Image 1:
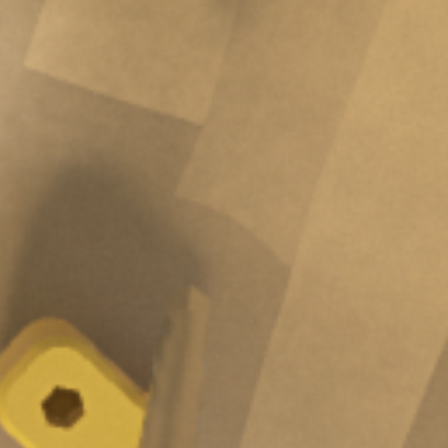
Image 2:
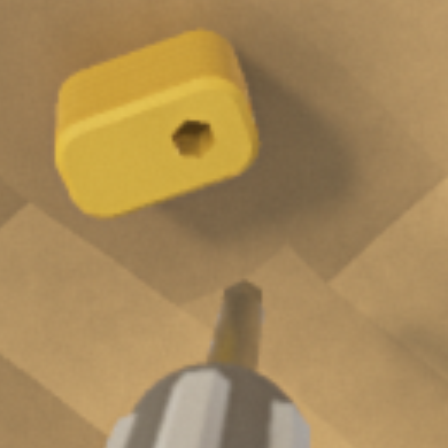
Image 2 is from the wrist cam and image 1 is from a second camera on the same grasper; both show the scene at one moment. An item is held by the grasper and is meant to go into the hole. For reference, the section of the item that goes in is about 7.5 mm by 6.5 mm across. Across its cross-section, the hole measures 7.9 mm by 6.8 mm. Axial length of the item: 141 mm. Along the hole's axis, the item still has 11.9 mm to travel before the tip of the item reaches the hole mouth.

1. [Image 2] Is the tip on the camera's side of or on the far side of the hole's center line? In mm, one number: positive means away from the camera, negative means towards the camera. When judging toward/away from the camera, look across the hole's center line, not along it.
26.3
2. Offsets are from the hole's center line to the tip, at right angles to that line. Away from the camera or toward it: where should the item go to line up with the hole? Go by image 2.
Toward it
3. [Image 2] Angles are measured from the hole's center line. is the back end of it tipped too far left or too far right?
left
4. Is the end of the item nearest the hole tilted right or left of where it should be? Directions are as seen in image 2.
right
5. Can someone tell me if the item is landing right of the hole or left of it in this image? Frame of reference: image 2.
It's landing right of it.
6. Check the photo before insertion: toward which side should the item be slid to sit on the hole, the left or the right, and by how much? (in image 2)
The left, 4.1 mm
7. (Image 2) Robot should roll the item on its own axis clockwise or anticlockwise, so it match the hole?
anticlockwise
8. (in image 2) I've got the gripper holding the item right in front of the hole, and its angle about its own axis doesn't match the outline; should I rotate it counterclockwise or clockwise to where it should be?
Rotate it 21° counterclockwise.
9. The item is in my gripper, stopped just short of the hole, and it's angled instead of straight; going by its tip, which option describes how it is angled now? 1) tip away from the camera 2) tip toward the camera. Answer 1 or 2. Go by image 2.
1
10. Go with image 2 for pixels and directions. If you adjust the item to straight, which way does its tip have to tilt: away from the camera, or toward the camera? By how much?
Toward the camera, 20 degrees
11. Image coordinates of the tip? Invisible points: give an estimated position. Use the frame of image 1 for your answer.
(188, 306)
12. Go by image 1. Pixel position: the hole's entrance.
(63, 407)
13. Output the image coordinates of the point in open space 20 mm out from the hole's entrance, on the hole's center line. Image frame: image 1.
(74, 433)
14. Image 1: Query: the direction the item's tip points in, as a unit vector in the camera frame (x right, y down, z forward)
[0.11, -0.53, 0.84]
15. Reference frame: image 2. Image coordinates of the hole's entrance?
(193, 139)
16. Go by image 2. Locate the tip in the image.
(243, 299)
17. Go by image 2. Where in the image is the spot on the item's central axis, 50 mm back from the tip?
(228, 387)
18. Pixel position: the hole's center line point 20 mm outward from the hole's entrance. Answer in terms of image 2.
(201, 193)
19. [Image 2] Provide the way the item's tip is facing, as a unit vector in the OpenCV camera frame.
[0.07, -0.20, 0.98]
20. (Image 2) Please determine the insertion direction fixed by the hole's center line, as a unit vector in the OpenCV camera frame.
[-0.07, -0.50, 0.86]
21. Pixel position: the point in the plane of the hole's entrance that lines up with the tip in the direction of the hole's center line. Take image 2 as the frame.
(237, 264)
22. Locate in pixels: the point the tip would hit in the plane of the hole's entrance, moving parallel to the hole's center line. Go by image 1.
(176, 297)
